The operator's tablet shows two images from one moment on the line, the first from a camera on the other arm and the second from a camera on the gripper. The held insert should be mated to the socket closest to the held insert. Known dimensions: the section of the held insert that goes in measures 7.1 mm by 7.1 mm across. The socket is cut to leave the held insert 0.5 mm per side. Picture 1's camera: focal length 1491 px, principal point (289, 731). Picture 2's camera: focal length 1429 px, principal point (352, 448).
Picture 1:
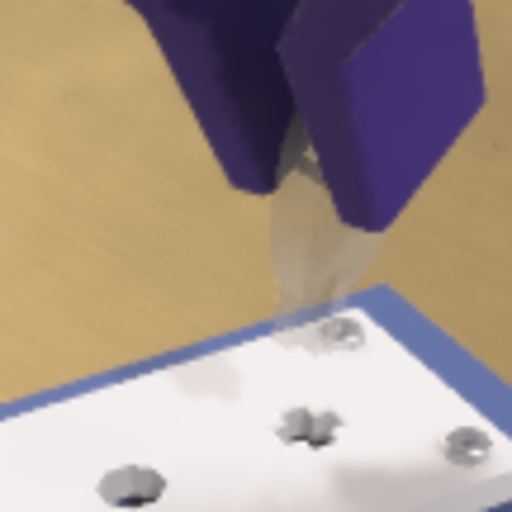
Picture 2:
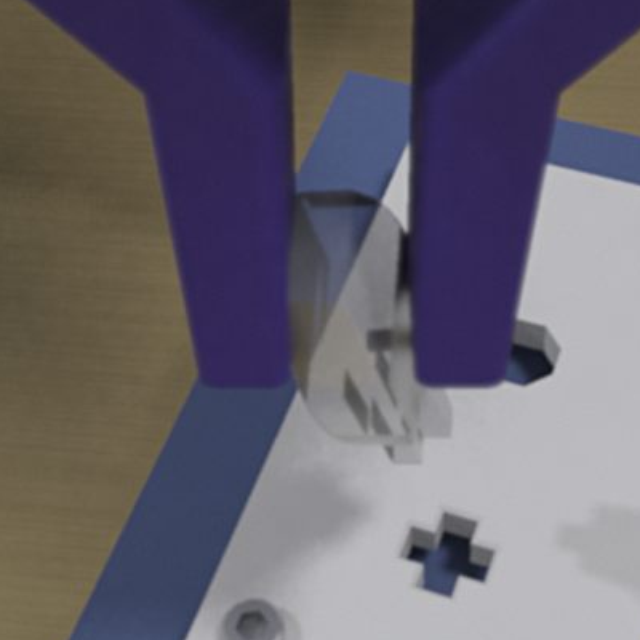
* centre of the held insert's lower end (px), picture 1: (301, 338)
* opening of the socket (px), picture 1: (308, 425)
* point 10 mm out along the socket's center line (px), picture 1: (308, 350)
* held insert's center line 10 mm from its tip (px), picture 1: (323, 253)
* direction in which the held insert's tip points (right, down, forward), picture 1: [-0.22, 0.69, 0.69]
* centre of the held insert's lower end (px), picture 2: (410, 424)
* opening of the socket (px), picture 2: (447, 551)
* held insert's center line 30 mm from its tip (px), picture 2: (326, 257)
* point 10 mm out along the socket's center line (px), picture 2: (447, 499)
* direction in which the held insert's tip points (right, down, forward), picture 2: [0.22, 0.34, 0.91]
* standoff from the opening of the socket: 14.9 mm
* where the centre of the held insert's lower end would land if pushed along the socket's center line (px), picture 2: (414, 508)
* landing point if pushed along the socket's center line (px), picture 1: (302, 452)
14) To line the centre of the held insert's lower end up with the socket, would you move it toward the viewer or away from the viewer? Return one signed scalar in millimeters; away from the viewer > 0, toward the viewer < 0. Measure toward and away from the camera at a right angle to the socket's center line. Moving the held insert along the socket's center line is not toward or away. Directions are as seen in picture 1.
5.3
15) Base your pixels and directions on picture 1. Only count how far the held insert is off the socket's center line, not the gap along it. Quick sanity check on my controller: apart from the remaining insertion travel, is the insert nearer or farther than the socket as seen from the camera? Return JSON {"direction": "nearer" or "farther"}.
{"direction": "nearer"}
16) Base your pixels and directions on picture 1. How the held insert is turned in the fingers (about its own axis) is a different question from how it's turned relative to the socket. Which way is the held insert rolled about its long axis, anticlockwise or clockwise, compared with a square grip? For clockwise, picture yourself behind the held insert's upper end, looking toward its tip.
clockwise
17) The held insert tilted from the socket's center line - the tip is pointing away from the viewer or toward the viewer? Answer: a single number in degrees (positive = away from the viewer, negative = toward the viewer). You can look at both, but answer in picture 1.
-1
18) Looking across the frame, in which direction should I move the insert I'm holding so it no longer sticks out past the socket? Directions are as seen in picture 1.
To the right.
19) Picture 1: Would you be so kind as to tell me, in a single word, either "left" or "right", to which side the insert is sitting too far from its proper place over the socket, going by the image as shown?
left
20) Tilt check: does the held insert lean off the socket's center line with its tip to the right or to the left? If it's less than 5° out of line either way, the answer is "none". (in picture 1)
left
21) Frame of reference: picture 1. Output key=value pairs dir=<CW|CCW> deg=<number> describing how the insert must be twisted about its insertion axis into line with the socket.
dir=CW deg=14
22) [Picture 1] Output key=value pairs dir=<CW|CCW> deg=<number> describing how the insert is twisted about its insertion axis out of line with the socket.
dir=CCW deg=14
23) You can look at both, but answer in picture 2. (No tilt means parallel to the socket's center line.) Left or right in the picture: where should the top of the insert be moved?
Right
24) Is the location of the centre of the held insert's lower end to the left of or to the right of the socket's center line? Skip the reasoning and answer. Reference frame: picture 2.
left
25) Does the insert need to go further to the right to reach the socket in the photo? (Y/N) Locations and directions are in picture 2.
Y
